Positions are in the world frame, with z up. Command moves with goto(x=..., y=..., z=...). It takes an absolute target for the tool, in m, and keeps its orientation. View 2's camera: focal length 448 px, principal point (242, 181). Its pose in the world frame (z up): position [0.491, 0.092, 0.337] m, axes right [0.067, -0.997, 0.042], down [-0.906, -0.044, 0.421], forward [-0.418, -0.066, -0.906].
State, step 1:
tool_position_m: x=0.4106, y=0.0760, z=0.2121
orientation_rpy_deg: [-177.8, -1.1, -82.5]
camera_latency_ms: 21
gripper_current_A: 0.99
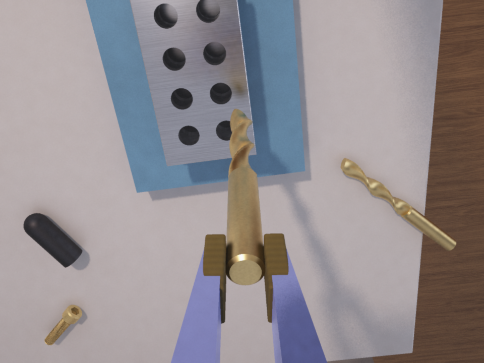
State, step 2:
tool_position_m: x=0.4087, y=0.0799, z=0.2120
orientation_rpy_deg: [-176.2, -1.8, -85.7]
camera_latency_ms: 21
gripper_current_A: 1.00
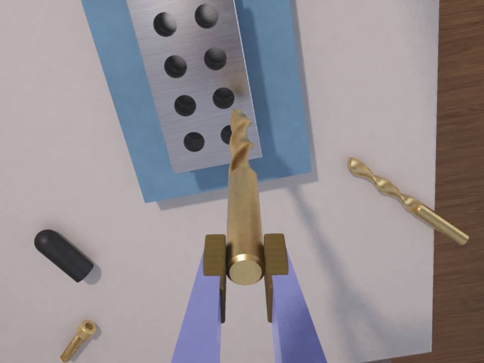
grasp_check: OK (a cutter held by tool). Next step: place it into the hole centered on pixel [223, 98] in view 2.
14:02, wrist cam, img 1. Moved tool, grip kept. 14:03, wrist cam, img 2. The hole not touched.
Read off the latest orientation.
[-176.2, -1.8, -85.7]
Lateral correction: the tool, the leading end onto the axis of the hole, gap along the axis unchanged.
goto(x=0.4118, y=0.0899, z=0.2120)
